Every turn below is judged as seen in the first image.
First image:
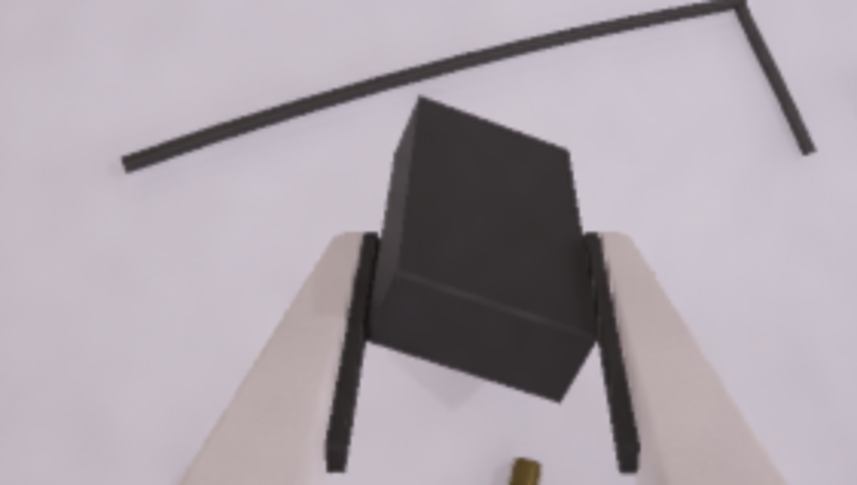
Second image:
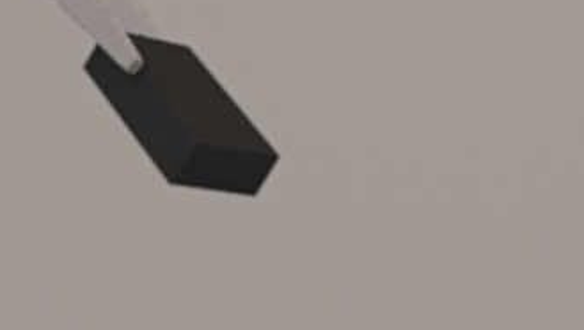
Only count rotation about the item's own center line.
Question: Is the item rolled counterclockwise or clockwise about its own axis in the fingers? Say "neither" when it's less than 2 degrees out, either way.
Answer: Clockwise
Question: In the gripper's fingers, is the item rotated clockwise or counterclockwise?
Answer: Clockwise
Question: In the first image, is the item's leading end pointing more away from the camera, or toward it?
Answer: Away
